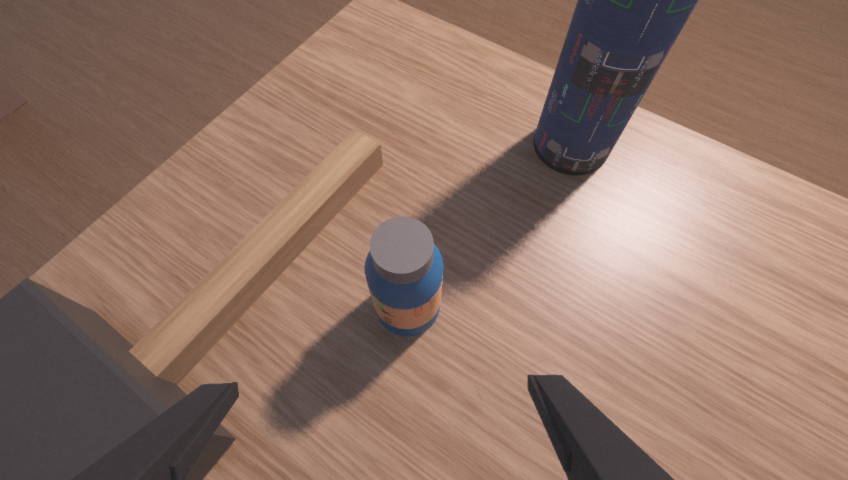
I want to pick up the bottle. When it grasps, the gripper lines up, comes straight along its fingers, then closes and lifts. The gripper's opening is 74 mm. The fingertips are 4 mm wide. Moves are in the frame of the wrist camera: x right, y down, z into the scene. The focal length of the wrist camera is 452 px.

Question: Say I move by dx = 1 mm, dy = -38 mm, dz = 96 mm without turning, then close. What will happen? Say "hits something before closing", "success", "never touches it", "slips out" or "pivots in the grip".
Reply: success

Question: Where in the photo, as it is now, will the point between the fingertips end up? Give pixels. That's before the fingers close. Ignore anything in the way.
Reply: (404, 238)

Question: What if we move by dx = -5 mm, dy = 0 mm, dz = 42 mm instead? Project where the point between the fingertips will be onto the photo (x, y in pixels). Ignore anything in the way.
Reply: (379, 346)

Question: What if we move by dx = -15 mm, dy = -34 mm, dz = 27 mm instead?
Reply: (342, 250)

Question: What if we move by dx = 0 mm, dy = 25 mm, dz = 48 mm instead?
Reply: (395, 411)

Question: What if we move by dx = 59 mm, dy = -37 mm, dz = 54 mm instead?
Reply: (553, 241)
